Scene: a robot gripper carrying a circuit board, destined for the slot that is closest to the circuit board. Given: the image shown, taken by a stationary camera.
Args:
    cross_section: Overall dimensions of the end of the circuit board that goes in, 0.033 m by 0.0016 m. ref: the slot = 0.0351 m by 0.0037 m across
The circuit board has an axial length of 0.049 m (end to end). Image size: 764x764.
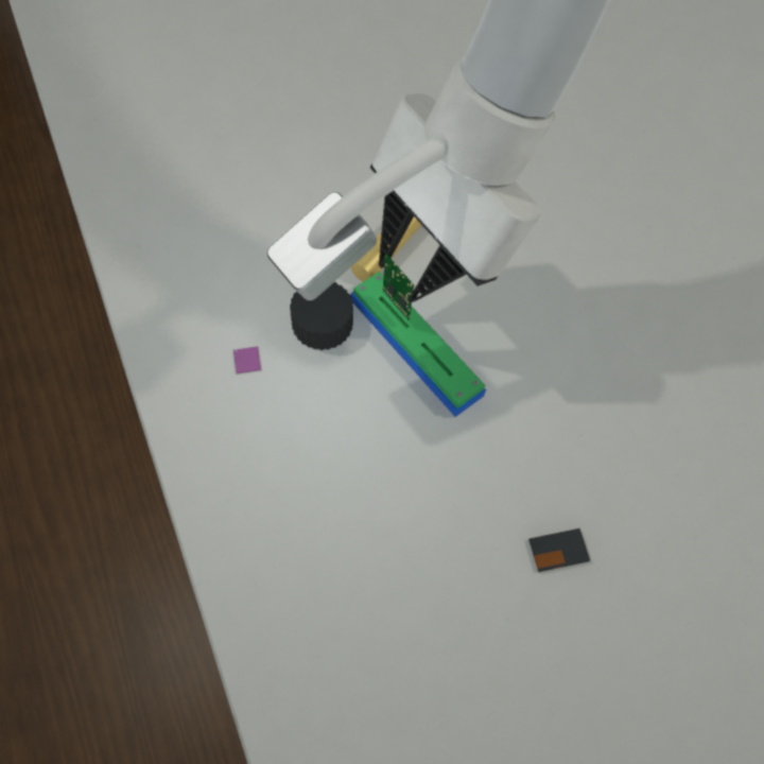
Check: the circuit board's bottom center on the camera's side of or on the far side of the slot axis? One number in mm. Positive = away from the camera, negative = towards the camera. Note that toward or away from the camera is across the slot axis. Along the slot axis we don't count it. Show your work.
Bottom at [395, 305], slot at [393, 312]
Gap along the axis ≈ 10.2 mm
Pushed straight in, it lands at [395, 312]
Its miss has a component of 0.3 px away from the camera
Scale that way ≈ 1.09 px/mm
Offset = 0.3 / 1.09 = 0.3 mm
=> 0.3

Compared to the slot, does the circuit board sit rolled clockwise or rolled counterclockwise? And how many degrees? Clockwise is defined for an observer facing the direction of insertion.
2° clockwise

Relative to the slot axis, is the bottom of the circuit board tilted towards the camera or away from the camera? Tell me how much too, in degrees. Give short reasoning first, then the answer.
If it were straight, the circuit board would be seen about 32° from end-on
It's seen about 32° from end-on
Its tail end leans 32 - 32 = 0°
=> 0°

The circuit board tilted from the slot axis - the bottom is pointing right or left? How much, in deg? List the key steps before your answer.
Bottom at [395, 305]
30 mm back along its center line: [398, 284]
If it were straight, that would be at [398, 284]
The difference has a component of 0.0 px left
At about 1.34 px/mm, that's 0.0 / 1.34 = 0.0 mm
Its tail end leans asin(0.0 / 30) = 0° that way
=> 0°

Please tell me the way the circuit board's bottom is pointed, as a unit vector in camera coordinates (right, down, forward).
[-0.04, 0.45, 0.89]

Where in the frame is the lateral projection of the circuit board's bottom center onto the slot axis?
[394, 305]
